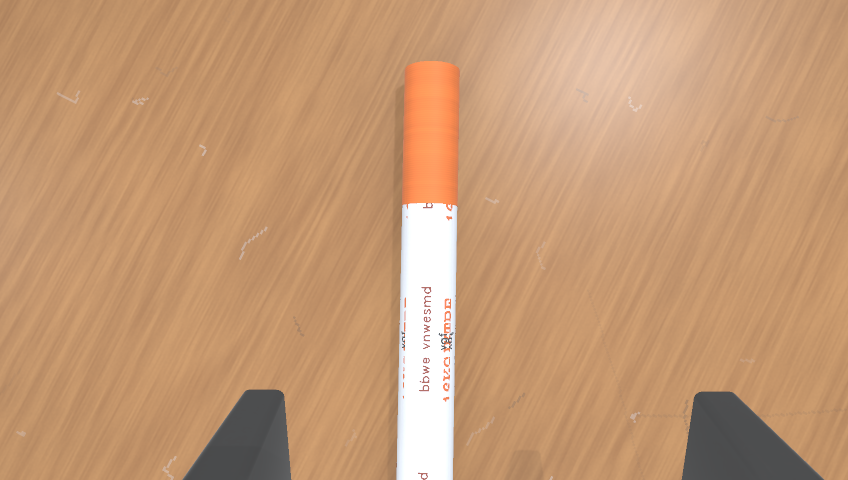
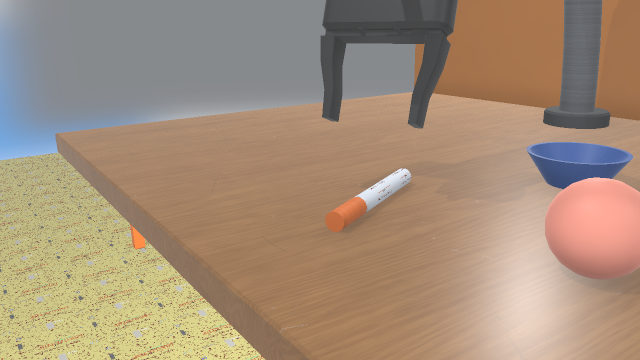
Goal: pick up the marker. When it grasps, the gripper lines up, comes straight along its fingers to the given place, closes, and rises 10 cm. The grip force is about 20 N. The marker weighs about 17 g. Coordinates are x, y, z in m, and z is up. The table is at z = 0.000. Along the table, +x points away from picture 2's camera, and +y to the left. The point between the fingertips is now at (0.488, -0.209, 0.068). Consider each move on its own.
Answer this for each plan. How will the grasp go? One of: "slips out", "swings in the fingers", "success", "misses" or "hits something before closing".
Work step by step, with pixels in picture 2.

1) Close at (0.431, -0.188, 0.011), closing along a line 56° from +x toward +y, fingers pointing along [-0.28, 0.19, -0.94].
Open fingertips: (314, 199) and (392, 214)
Their height above the table: 0.011 m
Way in: clear.
The fingers overlap it by 0.010 m from their tips.
Width at the pads: 0.015 m
Once gripped, the pads press on it about 5° from head-on.
Weight: about 17 g
Center of mass: (373, 196)
The pads can hold that.
Answer: success

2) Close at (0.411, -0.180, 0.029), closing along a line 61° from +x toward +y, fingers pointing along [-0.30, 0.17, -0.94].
Open fingertips: (300, 186) and (387, 199)
Their height above the table: 0.029 m
Way in: clear.
Between the pads: nothing. They close 0.009 m short of it.
Answer: misses

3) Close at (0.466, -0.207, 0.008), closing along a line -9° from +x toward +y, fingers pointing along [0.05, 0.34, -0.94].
Open fingertips: (368, 209) and (374, 183)
Their height above the table: 0.008 m
Way in: a finger hits the marker at (389, 176).
Answer: hits something before closing

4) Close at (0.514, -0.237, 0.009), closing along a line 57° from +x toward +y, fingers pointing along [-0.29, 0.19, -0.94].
Open fingertips: (364, 174) and (434, 184)
Their height above the table: 0.009 m
Way in: clear.
The fingers overlap it by 0.012 m from their tips.
Width at the pads: 0.016 m
Once gripped, the pads press on it head-on.
Weight: about 17 g
Center of mass: (373, 196)
The pads can hold that.
Answer: success

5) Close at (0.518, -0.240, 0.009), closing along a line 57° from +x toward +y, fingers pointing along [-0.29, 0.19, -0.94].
Open fingertips: (366, 172) and (437, 183)
Their height above the table: 0.009 m
Way in: clear.
The fingers overlap it by 0.010 m from their tips.
Width at the pads: 0.015 m
Once gripped, the pads press on it head-on.
Weight: about 17 g
Center of mass: (373, 196)
The pads can hold that.
Answer: success

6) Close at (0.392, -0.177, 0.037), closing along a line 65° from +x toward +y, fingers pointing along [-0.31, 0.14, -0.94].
Open fingertips: (293, 185) and (387, 196)
Their height above the table: 0.037 m
Way in: clear.
Between the pads: nothing. They close 0.050 m to the side of it.
Answer: misses
